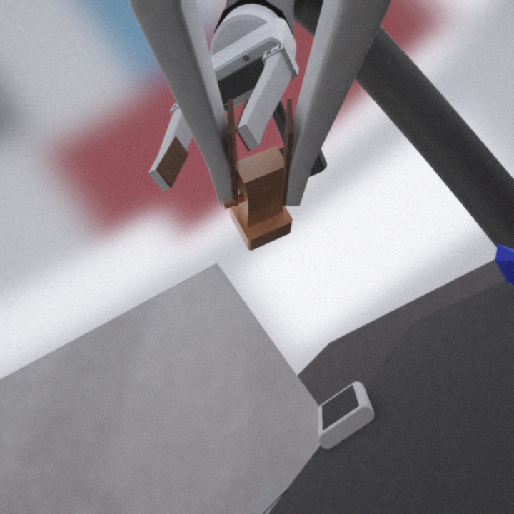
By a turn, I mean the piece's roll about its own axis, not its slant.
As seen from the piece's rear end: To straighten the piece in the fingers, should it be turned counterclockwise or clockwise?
clockwise
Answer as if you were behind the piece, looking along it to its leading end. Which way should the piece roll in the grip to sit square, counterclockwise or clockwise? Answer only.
clockwise
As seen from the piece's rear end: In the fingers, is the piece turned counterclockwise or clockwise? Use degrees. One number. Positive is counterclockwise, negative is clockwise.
26
